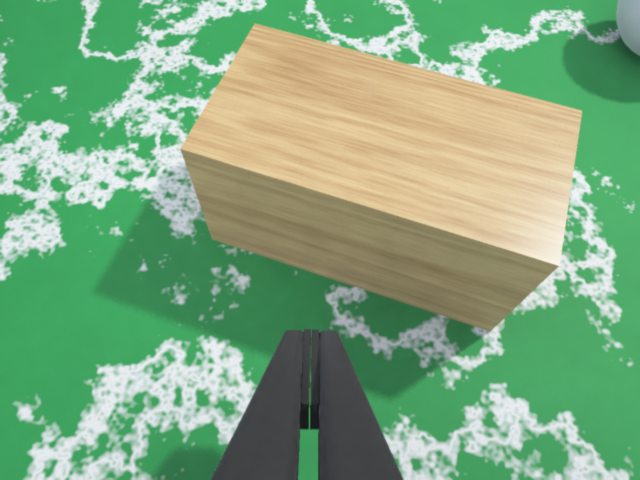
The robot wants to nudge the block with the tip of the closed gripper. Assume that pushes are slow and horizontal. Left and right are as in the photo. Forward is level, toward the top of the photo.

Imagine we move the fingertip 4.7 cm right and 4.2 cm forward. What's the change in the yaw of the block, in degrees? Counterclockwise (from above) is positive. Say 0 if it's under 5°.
19

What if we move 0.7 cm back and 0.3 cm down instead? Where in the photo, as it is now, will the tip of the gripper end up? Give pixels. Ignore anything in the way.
[310, 373]

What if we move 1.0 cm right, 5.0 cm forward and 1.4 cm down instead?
[344, 200]
